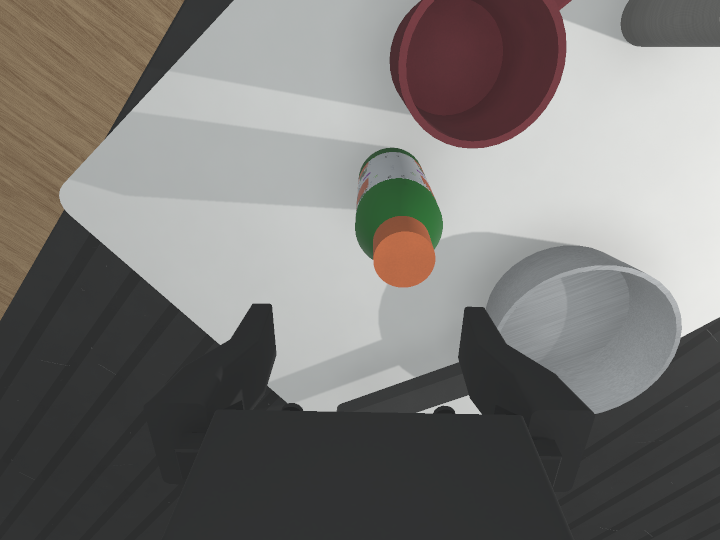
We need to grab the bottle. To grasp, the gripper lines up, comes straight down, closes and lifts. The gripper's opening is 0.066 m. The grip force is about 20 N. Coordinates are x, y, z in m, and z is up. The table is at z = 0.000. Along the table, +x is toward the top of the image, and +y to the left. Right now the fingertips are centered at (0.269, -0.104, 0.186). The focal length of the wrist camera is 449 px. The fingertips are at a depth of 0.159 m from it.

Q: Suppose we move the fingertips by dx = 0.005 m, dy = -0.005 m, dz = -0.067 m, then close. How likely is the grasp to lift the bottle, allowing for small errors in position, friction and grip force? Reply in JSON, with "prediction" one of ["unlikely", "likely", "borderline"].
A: {"prediction": "likely"}

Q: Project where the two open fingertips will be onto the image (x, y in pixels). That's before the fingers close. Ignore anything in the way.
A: (310, 244) and (447, 246)
